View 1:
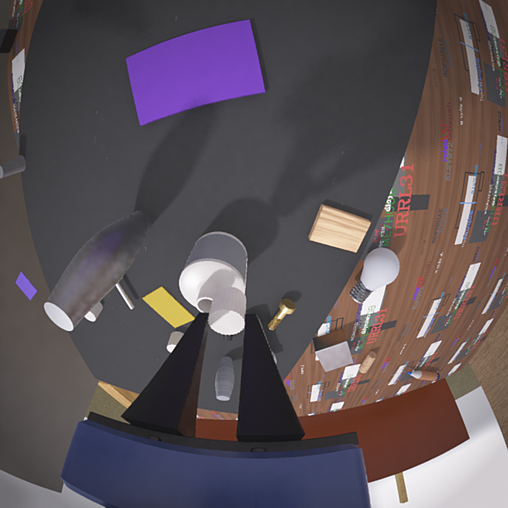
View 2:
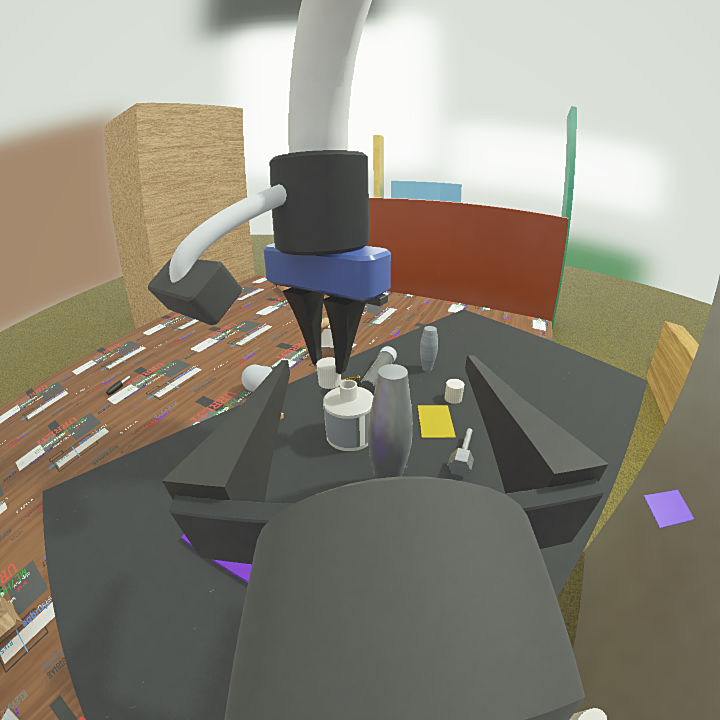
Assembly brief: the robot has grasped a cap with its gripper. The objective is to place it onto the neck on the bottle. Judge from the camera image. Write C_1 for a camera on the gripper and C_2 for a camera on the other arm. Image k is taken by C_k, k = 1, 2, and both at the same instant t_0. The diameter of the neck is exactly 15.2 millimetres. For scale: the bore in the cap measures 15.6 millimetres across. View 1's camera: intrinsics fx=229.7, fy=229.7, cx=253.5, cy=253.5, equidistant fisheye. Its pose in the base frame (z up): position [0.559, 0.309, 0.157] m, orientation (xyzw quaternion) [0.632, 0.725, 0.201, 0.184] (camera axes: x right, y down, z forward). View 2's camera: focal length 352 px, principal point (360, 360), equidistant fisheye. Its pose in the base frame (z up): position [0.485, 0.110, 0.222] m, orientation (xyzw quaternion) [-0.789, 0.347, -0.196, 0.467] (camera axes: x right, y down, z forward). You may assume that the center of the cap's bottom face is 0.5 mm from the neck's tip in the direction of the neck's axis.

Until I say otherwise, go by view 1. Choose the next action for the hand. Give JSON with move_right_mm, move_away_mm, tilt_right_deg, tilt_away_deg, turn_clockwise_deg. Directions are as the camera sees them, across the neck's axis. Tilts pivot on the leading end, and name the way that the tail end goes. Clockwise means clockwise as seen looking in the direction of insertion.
{"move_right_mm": -12.4, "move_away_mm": 10.1, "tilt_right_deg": 0, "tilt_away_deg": 2, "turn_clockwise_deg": 0}
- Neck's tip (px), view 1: (207, 306)
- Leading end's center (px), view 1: (229, 299)
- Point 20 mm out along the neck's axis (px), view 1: (201, 330)
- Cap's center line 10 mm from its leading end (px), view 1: (228, 310)
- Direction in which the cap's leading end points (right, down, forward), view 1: [0.01, -0.49, 0.87]
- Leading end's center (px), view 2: (330, 382)
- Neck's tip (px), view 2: (348, 384)
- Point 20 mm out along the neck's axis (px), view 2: (347, 364)
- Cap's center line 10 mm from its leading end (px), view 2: (329, 372)
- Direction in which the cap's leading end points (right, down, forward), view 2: [0.04, 0.86, 0.51]
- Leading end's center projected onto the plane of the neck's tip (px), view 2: (330, 382)
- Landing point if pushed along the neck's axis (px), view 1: (229, 298)
